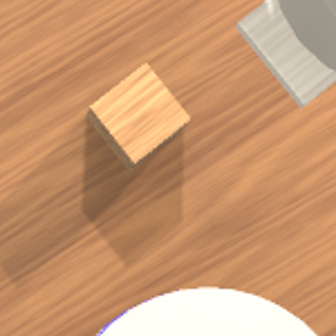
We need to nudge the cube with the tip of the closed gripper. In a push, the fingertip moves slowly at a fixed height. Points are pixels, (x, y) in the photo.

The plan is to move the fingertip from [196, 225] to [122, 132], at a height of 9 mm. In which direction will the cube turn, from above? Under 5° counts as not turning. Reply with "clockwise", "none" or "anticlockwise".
clockwise
